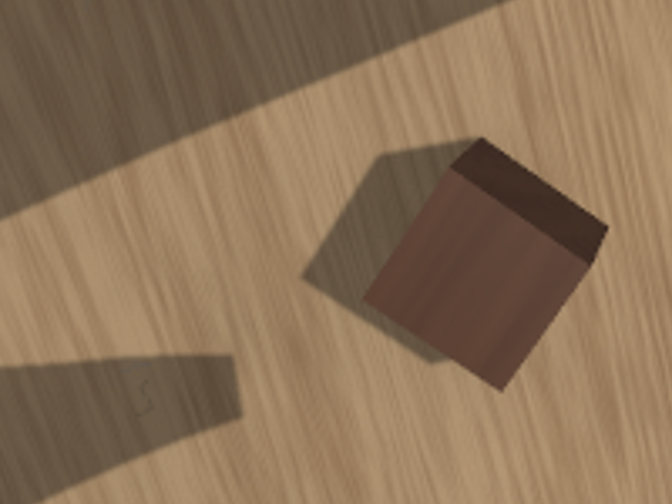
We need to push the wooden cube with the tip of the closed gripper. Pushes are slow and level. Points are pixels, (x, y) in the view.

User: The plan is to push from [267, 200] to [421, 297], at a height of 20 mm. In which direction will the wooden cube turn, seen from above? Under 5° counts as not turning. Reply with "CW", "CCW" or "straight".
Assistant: CCW
